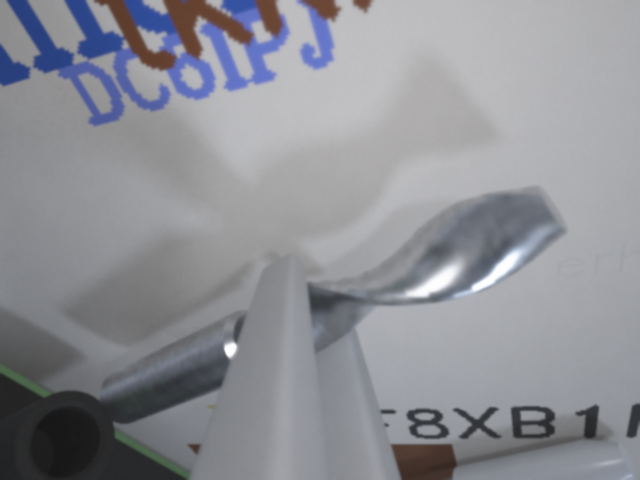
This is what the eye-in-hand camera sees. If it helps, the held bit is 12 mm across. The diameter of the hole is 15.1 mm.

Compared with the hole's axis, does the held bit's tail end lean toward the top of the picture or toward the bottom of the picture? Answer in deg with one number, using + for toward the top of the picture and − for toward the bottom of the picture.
0
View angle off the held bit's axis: 32 degrees

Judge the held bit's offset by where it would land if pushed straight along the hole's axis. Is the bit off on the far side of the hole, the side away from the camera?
Yes

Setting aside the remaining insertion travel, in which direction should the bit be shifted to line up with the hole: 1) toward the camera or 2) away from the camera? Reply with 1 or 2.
1
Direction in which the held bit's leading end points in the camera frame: [-0.76, 0.41, 0.51]

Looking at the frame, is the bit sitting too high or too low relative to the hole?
Too high

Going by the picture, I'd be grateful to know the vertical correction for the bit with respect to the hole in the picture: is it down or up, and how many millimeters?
Down, 4.1 mm
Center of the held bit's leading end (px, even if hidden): [122, 397]
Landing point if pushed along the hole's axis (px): [95, 409]
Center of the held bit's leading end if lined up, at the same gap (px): [97, 428]

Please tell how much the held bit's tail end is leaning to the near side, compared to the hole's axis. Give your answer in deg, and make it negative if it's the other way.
0
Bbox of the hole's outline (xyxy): [32, 405, 102, 477]
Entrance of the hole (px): [69, 439]
